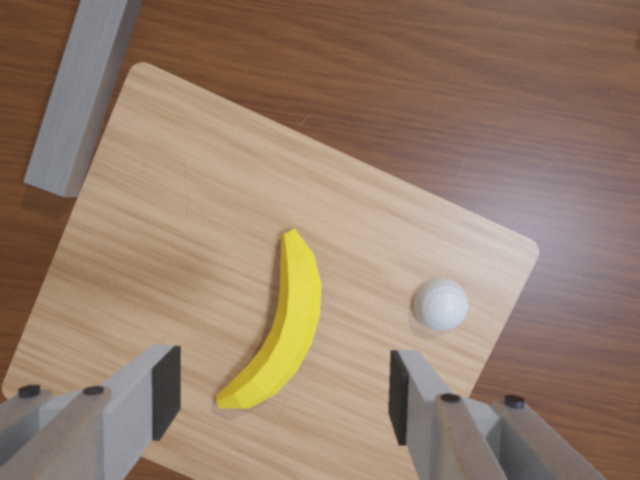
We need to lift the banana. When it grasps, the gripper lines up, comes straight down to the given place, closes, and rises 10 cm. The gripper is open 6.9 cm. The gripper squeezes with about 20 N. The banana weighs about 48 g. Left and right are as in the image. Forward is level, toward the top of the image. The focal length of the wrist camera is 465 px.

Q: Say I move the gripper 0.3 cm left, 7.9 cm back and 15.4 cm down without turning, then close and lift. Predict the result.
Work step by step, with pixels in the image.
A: Open fingertips: [247, 403] and [349, 405]
Their height above the table: 0.4 cm
Way in: a finger hits the banana at [242, 397].
Answer: A finger hits the banana on the way in.

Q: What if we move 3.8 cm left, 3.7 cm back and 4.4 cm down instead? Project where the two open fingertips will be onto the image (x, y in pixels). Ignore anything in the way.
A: [126, 419] and [284, 423]

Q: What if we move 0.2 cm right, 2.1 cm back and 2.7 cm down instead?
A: [209, 400] and [383, 404]

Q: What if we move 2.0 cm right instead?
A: [240, 376] and [447, 381]

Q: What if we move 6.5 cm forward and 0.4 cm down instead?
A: [179, 179] and [389, 184]
